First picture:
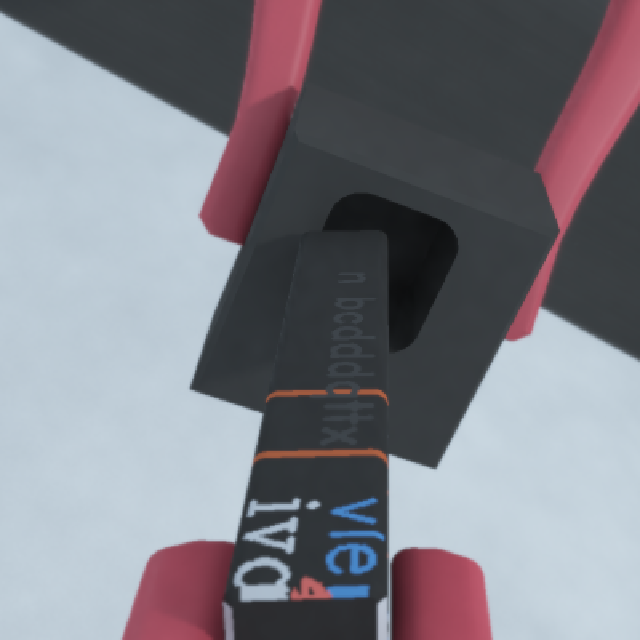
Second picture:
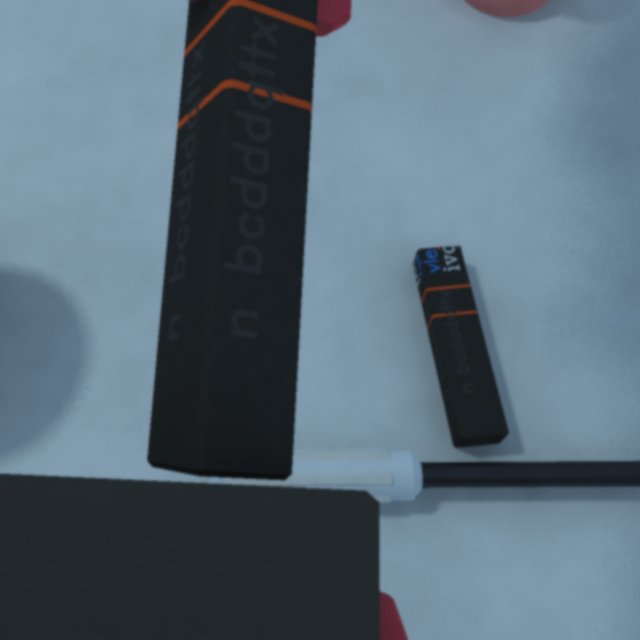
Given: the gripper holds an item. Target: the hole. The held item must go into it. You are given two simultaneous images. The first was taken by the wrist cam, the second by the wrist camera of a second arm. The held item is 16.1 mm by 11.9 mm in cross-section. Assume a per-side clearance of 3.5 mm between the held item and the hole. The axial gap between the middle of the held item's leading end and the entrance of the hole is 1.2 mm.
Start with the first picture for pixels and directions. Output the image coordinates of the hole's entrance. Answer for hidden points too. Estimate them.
(375, 275)

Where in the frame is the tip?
(345, 282)

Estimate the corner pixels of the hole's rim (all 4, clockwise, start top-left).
(342, 182), (469, 230), (405, 361), (283, 319)

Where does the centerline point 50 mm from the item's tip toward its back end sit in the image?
(324, 503)

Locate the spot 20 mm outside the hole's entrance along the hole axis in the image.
(372, 352)

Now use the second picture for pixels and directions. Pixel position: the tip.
(215, 473)

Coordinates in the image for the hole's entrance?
(183, 482)

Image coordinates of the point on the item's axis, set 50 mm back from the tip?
(245, 72)

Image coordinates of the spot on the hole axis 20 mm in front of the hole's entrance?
(193, 308)

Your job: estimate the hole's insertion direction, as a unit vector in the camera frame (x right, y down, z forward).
[-0.04, 0.97, -0.25]

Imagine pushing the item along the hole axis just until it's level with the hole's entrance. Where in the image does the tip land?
(215, 484)

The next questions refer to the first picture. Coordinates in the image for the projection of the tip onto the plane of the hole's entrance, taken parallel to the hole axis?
(345, 278)

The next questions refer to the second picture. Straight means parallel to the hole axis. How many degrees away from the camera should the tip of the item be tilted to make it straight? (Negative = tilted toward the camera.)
-4°

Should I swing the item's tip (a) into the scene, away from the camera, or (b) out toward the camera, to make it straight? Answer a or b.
b

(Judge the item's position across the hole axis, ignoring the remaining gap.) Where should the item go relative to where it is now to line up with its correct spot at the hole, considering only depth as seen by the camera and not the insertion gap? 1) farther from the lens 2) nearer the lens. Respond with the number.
2

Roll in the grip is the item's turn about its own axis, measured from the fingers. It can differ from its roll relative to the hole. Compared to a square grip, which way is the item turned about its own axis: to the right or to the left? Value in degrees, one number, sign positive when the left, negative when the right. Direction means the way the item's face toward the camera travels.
-4

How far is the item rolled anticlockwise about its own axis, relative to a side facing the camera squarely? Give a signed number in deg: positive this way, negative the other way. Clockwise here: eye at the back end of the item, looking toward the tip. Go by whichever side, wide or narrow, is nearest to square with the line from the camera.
+25

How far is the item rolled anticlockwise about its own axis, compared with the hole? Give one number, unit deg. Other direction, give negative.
+23

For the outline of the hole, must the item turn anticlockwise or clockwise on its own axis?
Clockwise

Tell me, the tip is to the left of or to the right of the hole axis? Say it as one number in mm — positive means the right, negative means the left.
+3.6

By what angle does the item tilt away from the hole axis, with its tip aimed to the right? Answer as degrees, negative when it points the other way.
-1
